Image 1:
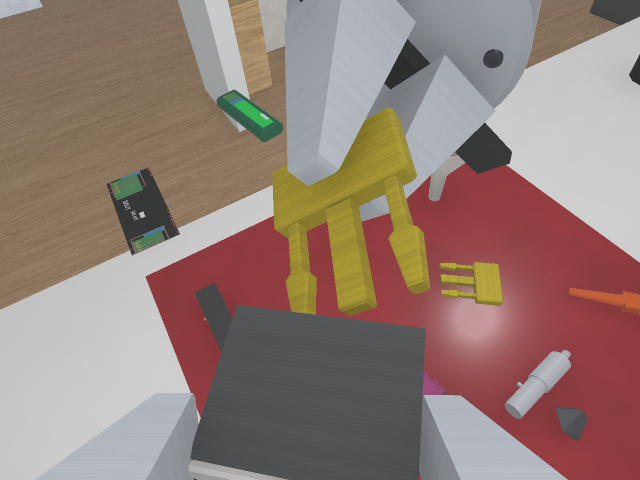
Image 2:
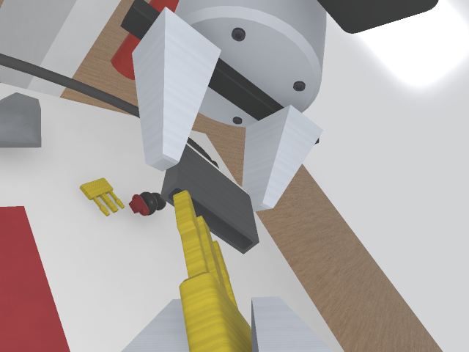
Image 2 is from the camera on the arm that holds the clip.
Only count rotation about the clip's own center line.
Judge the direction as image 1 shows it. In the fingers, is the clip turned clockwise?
Yes
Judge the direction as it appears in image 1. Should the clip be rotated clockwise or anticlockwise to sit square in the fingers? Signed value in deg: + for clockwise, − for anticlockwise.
-15
